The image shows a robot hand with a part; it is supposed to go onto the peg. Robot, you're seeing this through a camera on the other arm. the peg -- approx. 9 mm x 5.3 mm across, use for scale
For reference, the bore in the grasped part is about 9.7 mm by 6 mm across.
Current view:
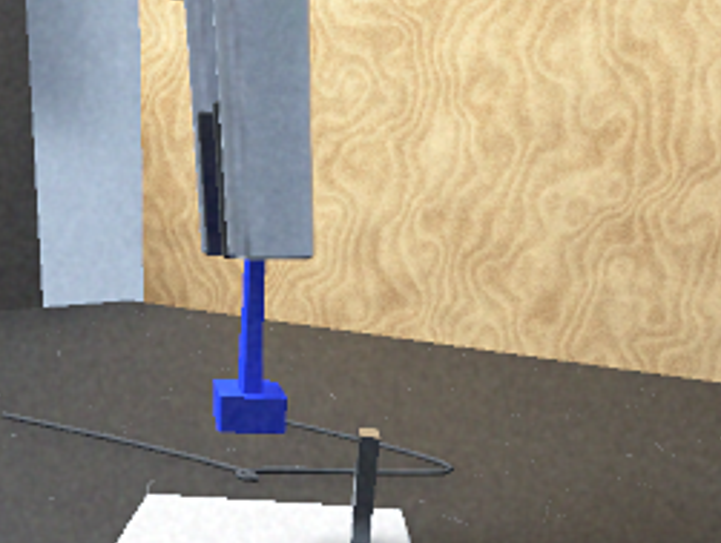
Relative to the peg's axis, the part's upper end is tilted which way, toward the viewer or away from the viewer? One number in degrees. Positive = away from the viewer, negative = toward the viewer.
0.0
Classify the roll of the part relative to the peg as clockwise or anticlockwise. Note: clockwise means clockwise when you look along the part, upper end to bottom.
anticlockwise
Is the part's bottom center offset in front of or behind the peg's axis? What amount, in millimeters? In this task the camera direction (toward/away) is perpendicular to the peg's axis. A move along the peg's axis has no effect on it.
Can't tell exactly from this view: somewhere between 17.0 mm in front and 5.0 mm in front. I'd look again from closer, or from another side.
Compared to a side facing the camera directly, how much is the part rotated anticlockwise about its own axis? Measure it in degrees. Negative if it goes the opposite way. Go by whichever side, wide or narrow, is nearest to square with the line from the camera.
6.2
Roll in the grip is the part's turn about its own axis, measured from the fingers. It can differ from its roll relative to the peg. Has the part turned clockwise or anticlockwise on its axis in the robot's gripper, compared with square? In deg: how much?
10.1 deg clockwise
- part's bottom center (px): [248, 423]
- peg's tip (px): [369, 432]
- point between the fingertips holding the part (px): [255, 256]
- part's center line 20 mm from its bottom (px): [251, 343]
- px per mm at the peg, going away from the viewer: 1.0
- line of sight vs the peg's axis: 75.2 deg
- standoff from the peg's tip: 2.5 mm
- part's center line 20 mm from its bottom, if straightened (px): [251, 343]
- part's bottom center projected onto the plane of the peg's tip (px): [248, 432]
